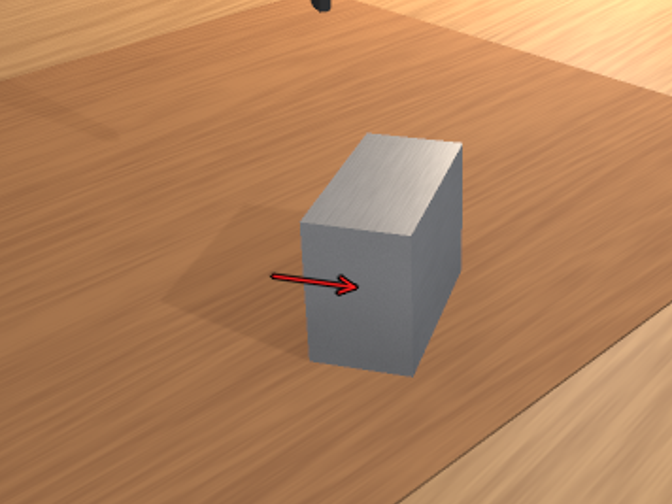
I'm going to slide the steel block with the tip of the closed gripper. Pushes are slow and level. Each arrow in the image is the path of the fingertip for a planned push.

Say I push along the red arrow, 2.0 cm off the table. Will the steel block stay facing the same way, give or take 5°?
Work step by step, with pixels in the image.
The push goes from [273, 276] to [354, 287].
In the image, it goes mostly right.
The center of mass is at [388, 248]. Projected to the push's height, it's at [389, 263].
The push's line passes below the center of mass.
Pushing right, below the center of mass, turns it counterclockwise.
Answer: No.
